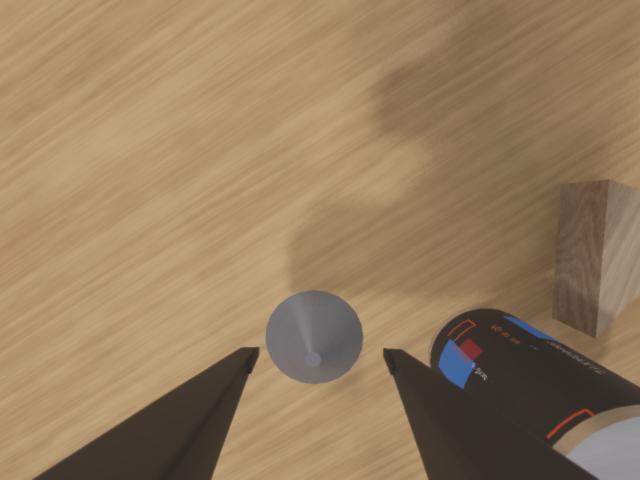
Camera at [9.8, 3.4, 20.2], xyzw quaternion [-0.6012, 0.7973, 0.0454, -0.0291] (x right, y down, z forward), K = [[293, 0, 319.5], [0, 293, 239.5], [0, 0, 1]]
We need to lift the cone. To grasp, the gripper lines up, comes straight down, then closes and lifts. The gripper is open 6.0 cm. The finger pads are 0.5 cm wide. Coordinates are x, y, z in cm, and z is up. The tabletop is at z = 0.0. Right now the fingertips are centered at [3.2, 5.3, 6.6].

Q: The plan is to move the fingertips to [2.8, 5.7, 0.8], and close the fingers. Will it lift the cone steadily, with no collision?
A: No

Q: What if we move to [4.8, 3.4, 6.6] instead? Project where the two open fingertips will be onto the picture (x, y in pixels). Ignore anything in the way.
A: [288, 310] and [413, 312]

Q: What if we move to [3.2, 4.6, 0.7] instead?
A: [287, 306] and [374, 307]
